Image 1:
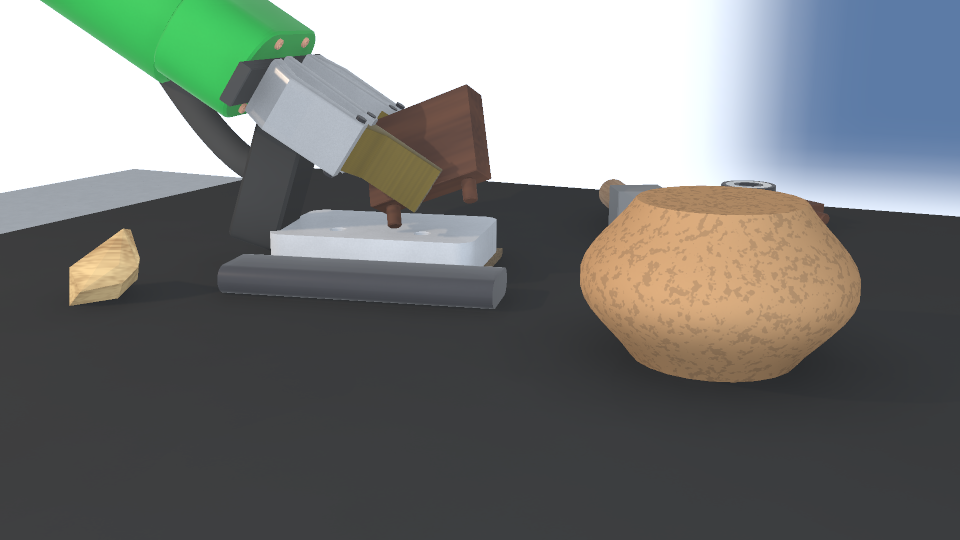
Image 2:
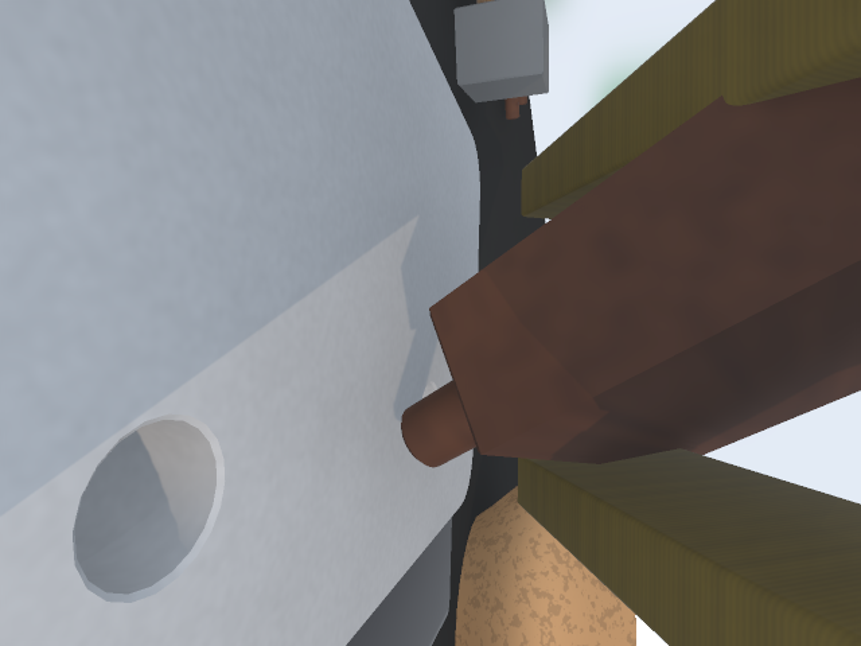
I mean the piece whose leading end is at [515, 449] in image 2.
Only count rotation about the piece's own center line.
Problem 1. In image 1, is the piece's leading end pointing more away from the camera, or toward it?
Toward

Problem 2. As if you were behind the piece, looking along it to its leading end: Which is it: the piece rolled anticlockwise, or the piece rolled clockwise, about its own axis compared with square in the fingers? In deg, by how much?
Clockwise, 15°

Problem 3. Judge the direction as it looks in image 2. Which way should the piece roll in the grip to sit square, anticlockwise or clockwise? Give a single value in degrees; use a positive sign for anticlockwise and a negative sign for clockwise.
15

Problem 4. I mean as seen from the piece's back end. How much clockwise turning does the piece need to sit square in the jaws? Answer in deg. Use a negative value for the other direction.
-15
